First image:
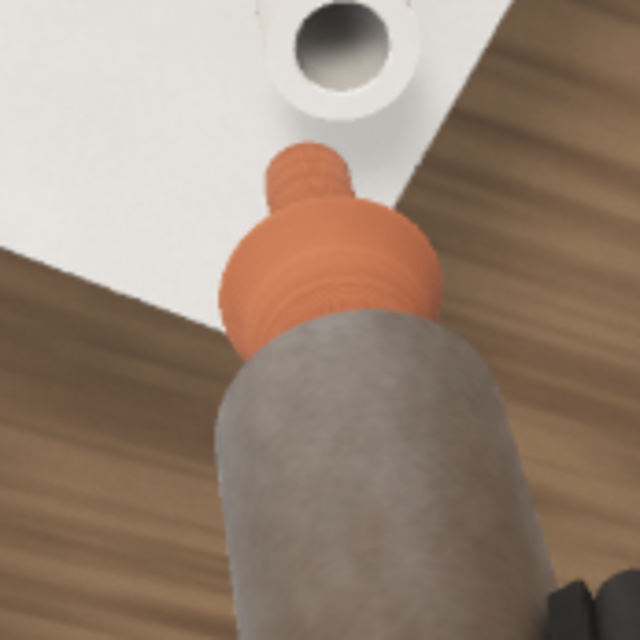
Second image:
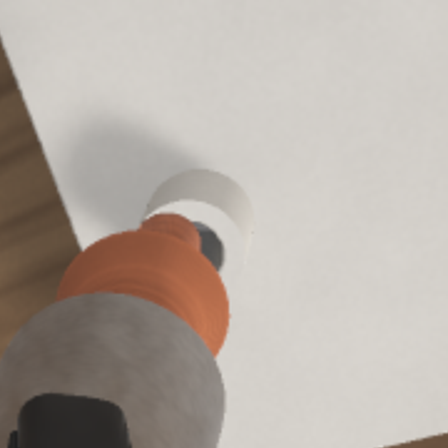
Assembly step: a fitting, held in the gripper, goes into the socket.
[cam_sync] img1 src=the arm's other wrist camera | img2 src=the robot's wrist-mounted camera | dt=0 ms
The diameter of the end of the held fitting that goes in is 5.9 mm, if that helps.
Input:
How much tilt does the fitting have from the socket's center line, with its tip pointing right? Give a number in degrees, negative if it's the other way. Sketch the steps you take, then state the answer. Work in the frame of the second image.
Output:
Tip at (167, 243)
20 mm back along its center line: (131, 339)
If it were straight, that would be at (131, 339)
The difference has a component of 0.0 px right
At about 12.7 px/mm, that's 0.0 / 12.7 = 0.0 mm
Its tail end leans asin(0.0 / 20) = 0° that way
Answer: 0
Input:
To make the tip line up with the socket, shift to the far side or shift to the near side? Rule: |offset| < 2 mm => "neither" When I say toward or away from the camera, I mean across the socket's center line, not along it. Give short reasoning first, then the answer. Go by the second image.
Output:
The second image: tip at (167, 243), socket at (187, 255)
The first image: tip at (306, 179), socket at (342, 48)
Let g be the gap along the axis, d the offset away from the second image's camera, and s the offset to the right in the second image
s ≈ -2.1 mm
In the second image it looks -0.5 mm out along the axis: 0.39 g + 0.92 d + 0.02 s = -0.5
In the first image it looks 7.6 mm out along the axis: 0.44 g - 0.18 d - 0.88 s = 7.6
Solving: g = 11.0 mm, d = -5.1 mm
Answer: Far side
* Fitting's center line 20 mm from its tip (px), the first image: (340, 337)
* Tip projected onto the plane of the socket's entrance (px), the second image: (184, 199)
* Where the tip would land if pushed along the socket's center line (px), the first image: (290, 105)
